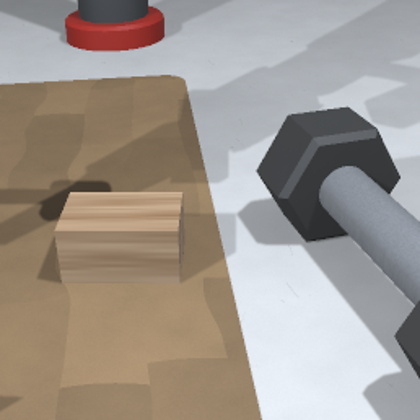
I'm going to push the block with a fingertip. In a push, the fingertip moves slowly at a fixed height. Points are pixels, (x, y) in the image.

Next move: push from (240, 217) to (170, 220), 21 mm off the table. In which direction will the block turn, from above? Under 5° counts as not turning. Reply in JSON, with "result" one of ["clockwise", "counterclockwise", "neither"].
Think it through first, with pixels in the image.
In the image, it goes mostly left.
The center of mass is at (123, 236). Projected to the push's height, it's at (122, 222).
The push's line passes through the center of mass.
Pushing left, through the center of mass, slides it with almost no turn.
Answer: {"result": "neither"}
